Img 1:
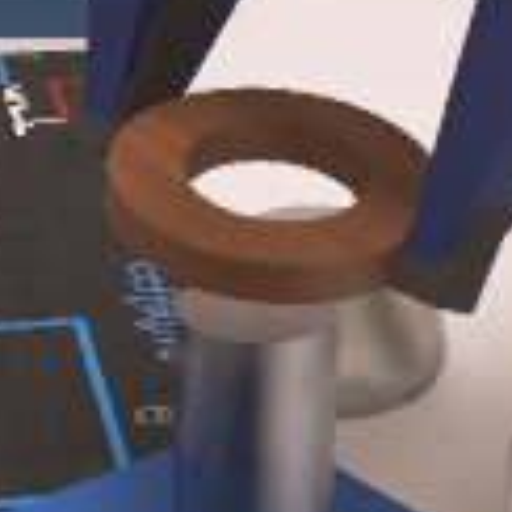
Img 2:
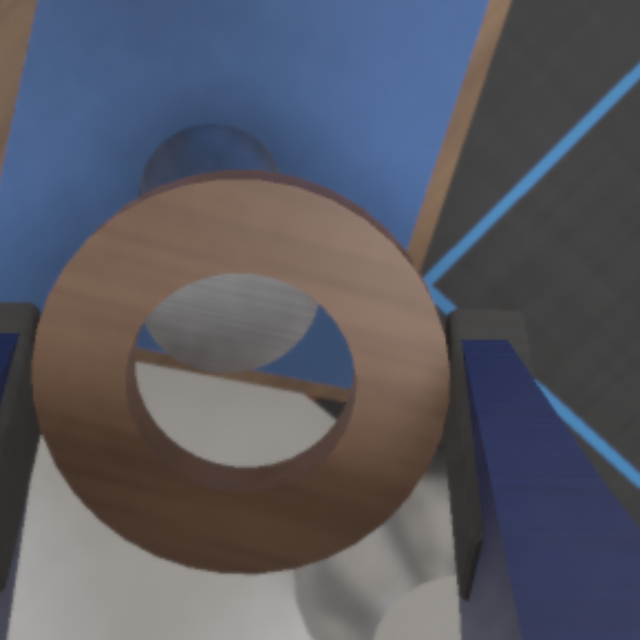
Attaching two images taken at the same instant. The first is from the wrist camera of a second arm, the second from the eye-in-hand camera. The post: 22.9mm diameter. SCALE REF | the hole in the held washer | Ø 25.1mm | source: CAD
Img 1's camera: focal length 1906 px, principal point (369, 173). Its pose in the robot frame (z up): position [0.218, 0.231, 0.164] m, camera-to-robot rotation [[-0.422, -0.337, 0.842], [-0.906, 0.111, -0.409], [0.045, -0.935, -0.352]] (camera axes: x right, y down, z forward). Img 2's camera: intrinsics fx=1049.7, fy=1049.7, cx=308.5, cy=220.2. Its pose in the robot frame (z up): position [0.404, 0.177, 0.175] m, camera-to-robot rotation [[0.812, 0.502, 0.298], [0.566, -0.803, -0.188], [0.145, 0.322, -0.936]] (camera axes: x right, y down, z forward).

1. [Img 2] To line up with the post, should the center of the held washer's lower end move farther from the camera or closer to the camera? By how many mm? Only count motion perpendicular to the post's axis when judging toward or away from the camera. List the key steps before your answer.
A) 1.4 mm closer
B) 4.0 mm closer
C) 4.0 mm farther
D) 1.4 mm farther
Img 2: leading end at (244, 365), post at (230, 290)
Img 1: leading end at (272, 209), post at (257, 306)
Let g be the gap along the axis, d the offset away from img 2's camera, and s the offset to the right in img 2
s ≈ -0.1 mm
In img 2 it looks 8.7 mm out along the axis: 0.39 g + 0.92 d = 8.7
In img 1 it looks 13.2 mm out along the axis: 0.91 g + 0.38 d + 0.17 s = 13.2
Solving: g = 12.8 mm, d = 4.0 mm
=> B
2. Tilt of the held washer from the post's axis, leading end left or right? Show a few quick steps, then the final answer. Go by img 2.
Leading end at (244, 365)
10 mm back along its center line: (238, 397)
If it were straight, that would be at (252, 407)
The difference has a component of 12.6 px left
At about 9.54 px/mm, that's 12.6 / 9.54 = 1.3 mm
Its rear end leans asin(1.3 / 10) = 7° that way, so its leading end points right
=> right
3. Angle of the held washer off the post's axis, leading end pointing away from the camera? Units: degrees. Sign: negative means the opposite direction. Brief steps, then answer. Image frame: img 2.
Leading end at (244, 365)
10 mm back along its center line: (238, 397)
If it were straight, that would be at (252, 407)
The difference has a component of 11.9 px closer to the camera
At about 8.41 px/mm, that's 11.9 / 8.41 = 1.4 mm
Its rear end leans asin(1.4 / 10) = 8° that way, so its leading end points farther from the camera
=> +8
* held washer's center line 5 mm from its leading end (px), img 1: (275, 178)
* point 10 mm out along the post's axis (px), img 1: (259, 239)
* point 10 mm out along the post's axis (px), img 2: (236, 323)
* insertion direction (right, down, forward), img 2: [-0.15, -0.32, 0.94]
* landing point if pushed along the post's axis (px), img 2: (235, 318)
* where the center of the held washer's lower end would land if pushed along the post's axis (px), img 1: (269, 296)
